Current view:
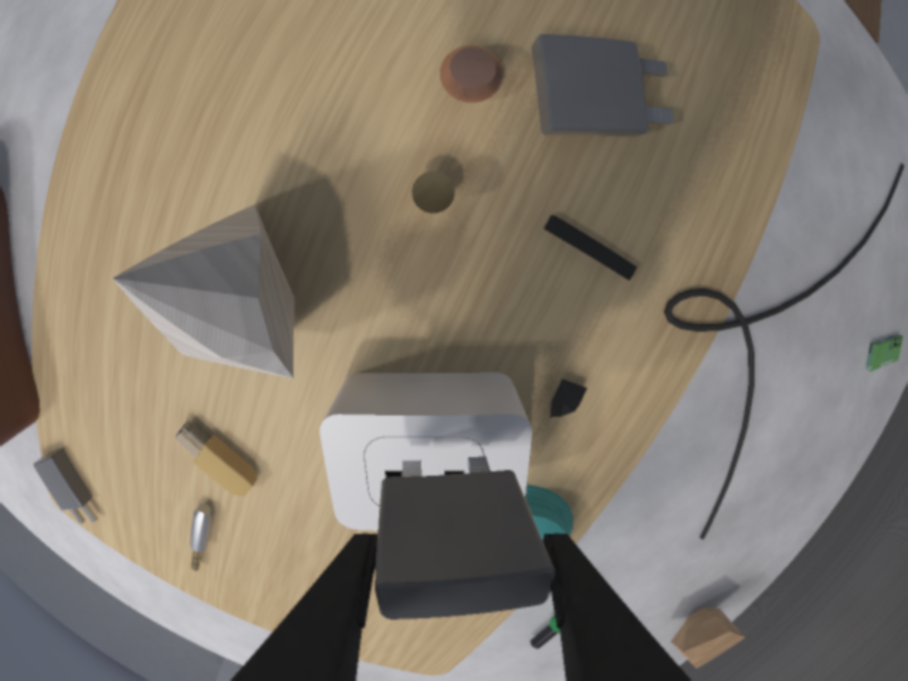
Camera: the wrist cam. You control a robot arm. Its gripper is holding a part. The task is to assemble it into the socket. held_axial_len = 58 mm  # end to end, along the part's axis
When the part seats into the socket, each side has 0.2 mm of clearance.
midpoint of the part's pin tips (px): (444, 462)
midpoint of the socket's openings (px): (424, 476)
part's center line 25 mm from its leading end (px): (452, 510)
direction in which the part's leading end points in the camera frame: [-0.12, -0.27, 0.95]
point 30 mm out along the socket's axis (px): (422, 532)
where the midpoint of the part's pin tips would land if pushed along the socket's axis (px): (444, 449)

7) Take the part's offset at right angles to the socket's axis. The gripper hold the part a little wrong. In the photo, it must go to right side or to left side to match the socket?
Left side

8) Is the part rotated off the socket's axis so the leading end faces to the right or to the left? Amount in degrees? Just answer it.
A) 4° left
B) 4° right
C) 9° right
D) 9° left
A

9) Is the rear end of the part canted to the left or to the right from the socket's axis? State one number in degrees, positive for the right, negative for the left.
4

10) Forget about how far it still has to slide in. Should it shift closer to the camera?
No

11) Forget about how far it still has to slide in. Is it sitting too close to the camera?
Yes

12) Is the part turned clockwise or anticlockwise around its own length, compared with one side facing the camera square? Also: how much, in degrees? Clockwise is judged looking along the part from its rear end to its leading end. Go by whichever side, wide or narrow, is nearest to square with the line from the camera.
6° clockwise
